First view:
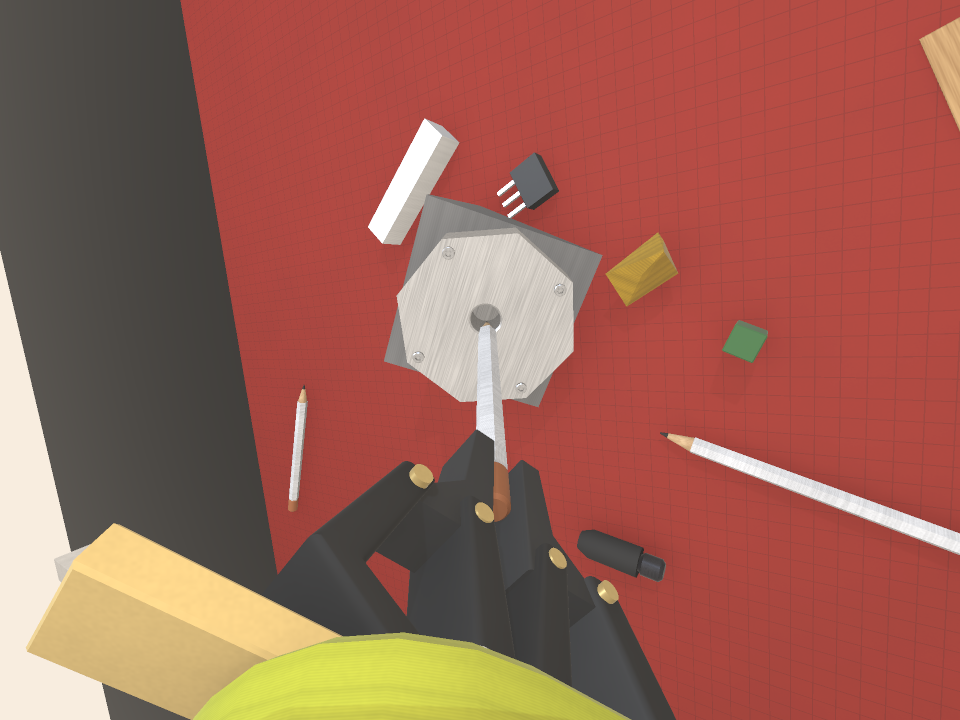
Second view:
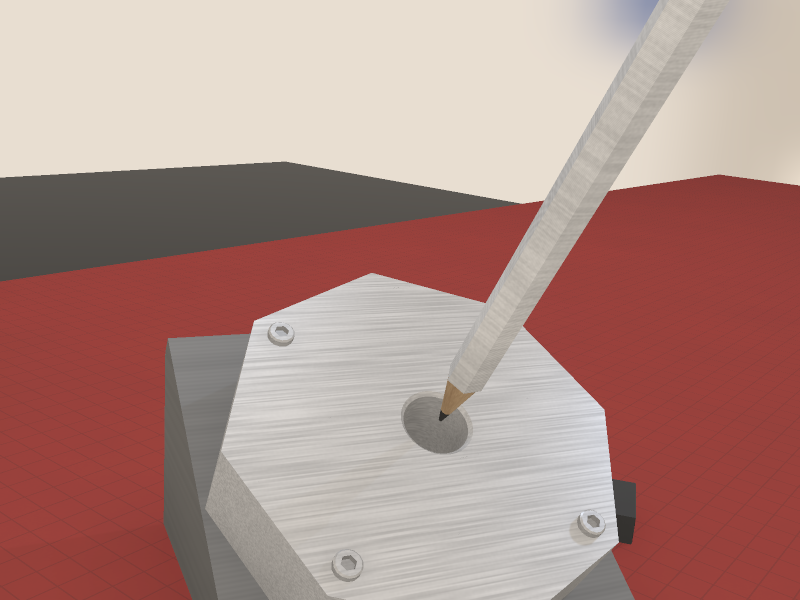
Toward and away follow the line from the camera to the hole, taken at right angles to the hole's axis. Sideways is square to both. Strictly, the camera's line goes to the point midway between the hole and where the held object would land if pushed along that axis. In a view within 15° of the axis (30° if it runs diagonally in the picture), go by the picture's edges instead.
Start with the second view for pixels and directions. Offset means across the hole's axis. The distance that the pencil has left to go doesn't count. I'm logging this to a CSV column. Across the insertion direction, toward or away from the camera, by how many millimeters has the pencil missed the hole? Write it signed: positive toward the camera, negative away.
1
